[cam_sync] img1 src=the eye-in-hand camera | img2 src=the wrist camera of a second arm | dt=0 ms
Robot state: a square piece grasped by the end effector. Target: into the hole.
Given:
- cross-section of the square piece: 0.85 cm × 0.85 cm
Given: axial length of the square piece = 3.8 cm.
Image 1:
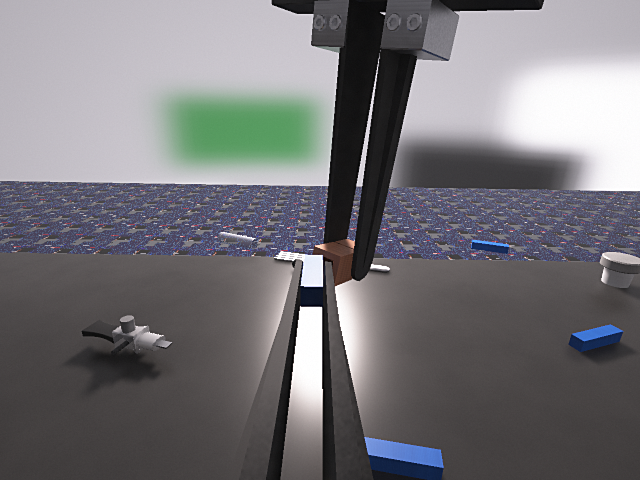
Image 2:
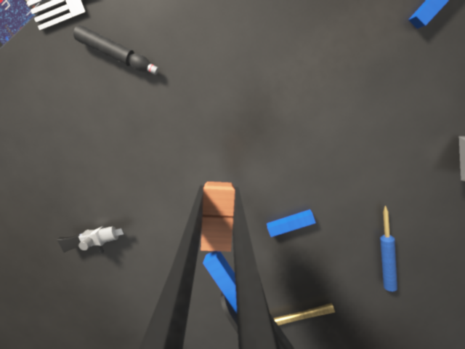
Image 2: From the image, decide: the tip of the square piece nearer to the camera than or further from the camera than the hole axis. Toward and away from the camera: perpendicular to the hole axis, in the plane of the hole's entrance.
Nearer

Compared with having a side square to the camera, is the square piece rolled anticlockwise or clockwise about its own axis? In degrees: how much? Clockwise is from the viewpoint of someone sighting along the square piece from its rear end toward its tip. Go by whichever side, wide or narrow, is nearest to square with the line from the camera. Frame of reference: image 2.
Can't tell exactly from this view: probably between 2° anticlockwise and 32° anticlockwise. I'd look again from closer, or from another side.

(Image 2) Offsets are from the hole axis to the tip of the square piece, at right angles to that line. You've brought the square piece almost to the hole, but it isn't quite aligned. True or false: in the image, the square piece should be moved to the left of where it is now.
False

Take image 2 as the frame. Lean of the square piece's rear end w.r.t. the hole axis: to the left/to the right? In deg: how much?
Right, 35°

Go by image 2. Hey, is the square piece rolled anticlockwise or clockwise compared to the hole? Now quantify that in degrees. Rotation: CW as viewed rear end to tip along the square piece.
Anticlockwise, 10°

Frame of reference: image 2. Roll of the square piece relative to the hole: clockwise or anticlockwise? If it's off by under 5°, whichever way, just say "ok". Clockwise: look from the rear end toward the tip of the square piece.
Anticlockwise

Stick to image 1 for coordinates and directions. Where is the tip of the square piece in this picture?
[313, 263]

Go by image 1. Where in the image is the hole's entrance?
[323, 266]

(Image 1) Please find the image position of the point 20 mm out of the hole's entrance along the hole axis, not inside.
[299, 273]

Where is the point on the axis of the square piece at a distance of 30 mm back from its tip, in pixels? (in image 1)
[312, 288]

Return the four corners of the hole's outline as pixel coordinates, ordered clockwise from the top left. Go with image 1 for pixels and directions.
[318, 255], [333, 261], [329, 277], [315, 271]

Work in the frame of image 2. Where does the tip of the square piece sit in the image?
[210, 255]

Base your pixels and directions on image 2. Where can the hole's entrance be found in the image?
[216, 244]

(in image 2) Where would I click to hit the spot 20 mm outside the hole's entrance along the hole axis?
[214, 278]

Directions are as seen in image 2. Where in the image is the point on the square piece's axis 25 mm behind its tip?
[234, 290]

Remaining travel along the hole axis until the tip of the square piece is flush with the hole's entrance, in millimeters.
6 mm

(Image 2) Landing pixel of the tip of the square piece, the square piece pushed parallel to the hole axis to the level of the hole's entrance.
[211, 245]

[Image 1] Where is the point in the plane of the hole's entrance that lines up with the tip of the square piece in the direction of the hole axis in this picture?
[320, 261]
